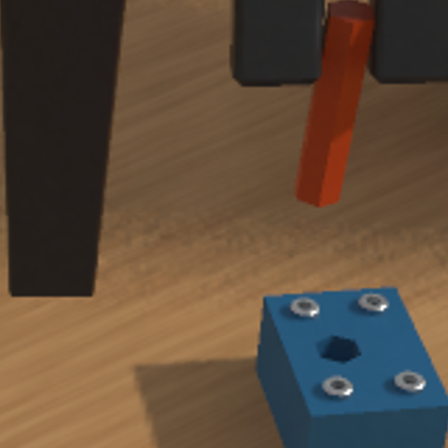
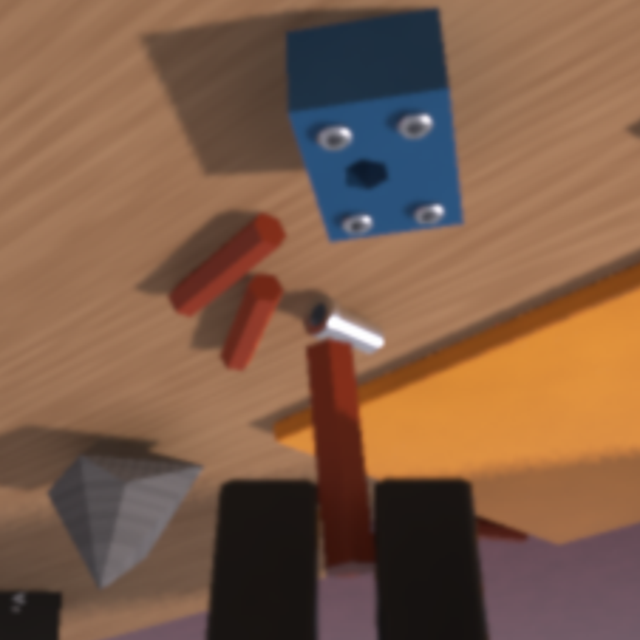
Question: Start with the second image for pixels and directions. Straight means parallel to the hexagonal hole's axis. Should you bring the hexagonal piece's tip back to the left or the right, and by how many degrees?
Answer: The right, 2.5°

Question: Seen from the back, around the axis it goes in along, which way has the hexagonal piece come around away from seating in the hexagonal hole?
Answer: Clockwise

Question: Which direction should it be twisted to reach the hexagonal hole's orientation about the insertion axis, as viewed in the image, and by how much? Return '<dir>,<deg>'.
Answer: counterclockwise,9.6

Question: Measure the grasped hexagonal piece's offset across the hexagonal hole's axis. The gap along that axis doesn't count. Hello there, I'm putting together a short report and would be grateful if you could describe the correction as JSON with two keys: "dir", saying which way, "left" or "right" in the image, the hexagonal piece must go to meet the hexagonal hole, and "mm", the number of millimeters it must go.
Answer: {"dir": "right", "mm": 6.9}

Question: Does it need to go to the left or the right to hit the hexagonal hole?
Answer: right

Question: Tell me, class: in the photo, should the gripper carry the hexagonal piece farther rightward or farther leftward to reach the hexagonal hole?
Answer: It should carry it farther rightward.
